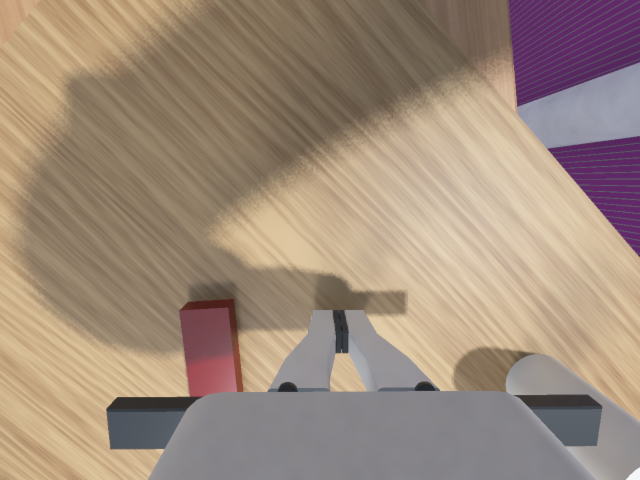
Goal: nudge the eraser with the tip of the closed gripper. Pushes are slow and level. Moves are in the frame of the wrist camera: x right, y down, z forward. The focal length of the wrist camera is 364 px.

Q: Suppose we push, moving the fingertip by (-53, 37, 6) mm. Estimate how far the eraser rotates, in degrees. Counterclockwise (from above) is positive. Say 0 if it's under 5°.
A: -34

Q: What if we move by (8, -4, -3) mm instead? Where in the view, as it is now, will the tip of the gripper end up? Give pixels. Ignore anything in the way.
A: (357, 311)

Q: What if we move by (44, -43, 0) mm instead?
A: (437, 224)
